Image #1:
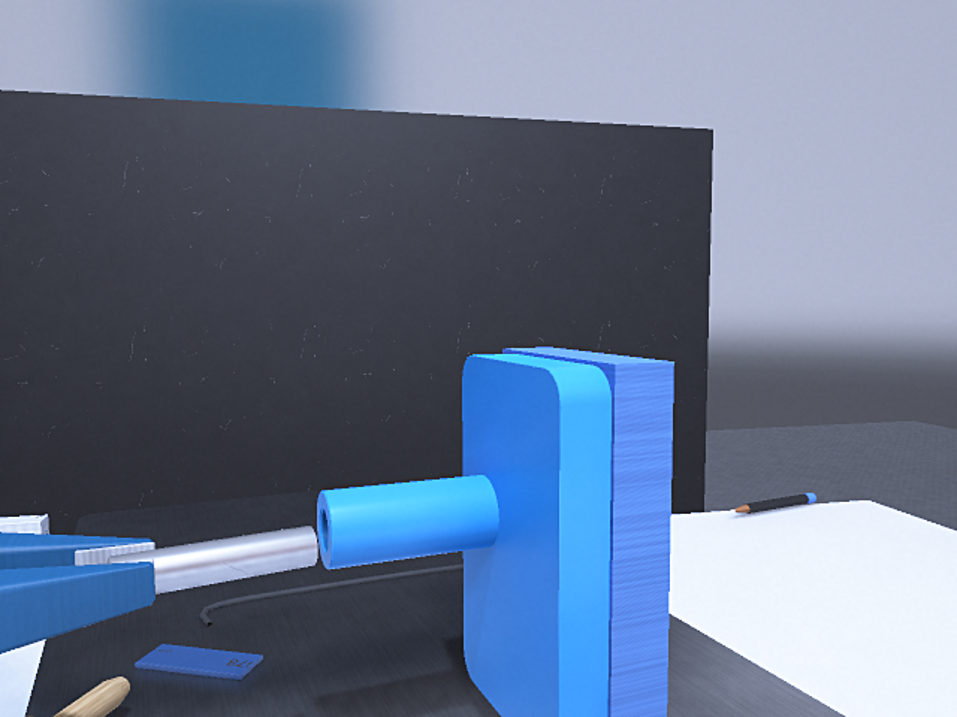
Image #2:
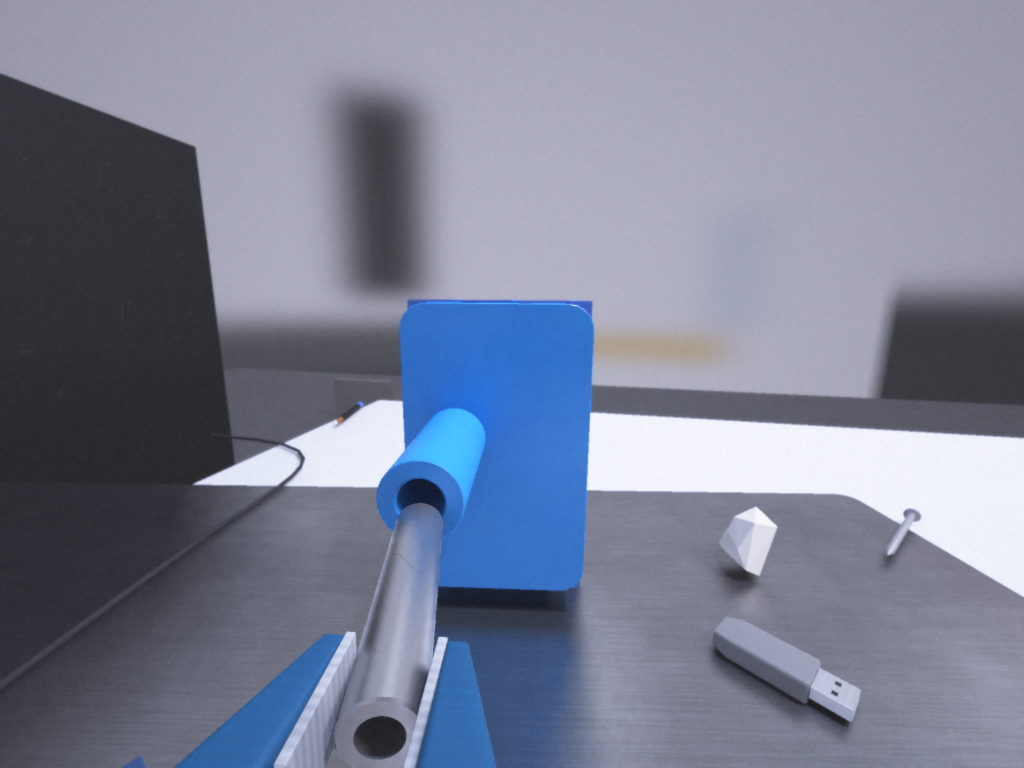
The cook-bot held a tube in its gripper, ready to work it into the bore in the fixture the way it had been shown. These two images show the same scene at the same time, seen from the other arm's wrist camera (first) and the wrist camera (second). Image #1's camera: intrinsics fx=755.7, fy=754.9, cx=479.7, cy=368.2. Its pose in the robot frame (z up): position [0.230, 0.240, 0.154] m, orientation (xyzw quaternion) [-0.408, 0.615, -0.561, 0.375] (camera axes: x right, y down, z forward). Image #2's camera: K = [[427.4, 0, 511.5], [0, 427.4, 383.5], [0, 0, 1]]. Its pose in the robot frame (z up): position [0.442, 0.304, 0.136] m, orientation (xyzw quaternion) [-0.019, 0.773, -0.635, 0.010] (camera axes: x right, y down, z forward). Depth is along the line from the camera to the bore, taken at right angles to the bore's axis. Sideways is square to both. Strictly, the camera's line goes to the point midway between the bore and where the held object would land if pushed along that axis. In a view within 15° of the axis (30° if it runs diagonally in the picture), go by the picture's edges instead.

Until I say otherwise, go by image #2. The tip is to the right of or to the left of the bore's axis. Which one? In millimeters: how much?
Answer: right, 2.7 mm
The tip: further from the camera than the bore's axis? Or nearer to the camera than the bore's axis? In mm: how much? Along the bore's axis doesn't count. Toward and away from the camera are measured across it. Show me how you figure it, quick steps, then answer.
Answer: Image #2: tip at (419, 524), bore at (420, 502)
Image #1: tip at (311, 545), bore at (323, 529)
Let g be the gap along the axis, d the offset away from image #2's camera, and s the offset to the right in image #2
s ≈ 2.7 mm
In image #2 it looks 5.2 mm out along the axis: 0.5 g + 0.87 d - 0.02 s = 5.2
In image #1 it looks 4.4 mm out along the axis: 0.98 g + 0.12 d - 0.13 s = 4.4
Solving: g = 4.4 mm, d = 3.5 mm
Final answer: further, 3.5 mm
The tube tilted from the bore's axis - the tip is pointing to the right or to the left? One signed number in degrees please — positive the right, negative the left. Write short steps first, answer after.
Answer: Tip at (419, 524)
50 mm back along its center line: (390, 683)
If it were straight, that would be at (339, 687)
The difference has a component of 42.9 px to the right
At about 6.29 px/mm, that's 42.9 / 6.29 = 6.8 mm
Its rear end leans asin(6.8 / 50) = 8° that way, so its tip points to the left
Final answer: -8
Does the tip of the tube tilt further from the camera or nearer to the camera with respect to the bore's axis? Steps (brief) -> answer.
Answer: Tip at (419, 524)
50 mm back along its center line: (390, 683)
If it were straight, that would be at (339, 687)
The difference has a component of 21.5 px nearer to the camera
At about 5.24 px/mm, that's 21.5 / 5.24 = 4.1 mm
Its rear end leans asin(4.1 / 50) = 5° that way, so its tip points further from the camera
Final answer: further
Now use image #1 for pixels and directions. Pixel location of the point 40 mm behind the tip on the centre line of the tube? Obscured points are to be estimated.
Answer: (180, 567)
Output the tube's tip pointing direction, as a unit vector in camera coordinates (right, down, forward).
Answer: [0.85, -0.04, 0.53]
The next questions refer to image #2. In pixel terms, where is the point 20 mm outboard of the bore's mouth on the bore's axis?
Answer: (398, 541)
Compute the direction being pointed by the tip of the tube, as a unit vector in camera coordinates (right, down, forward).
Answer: [-0.12, -0.18, 0.98]
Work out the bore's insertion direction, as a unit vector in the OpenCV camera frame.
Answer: [0.04, -0.19, 0.98]
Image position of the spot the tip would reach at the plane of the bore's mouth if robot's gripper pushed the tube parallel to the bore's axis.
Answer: (423, 516)
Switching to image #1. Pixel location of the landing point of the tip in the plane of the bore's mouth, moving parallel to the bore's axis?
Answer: (324, 543)
